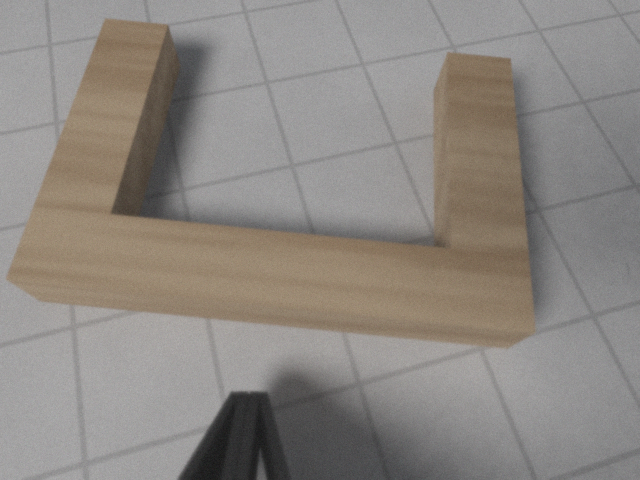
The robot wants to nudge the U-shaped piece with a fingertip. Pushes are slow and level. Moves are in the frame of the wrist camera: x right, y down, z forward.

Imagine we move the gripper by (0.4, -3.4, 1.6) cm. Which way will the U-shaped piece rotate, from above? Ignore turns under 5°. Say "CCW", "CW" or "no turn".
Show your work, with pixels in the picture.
The push goes from (250, 416) to (276, 246).
In the picture, it goes mostly up.
The center of mass is at (287, 205).
The push's line passes through the center of mass.
Pushing up, through the center of mass, slides it with almost no turn.
Answer: no turn

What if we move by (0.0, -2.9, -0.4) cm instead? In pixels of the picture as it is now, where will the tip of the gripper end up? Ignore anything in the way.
(246, 273)
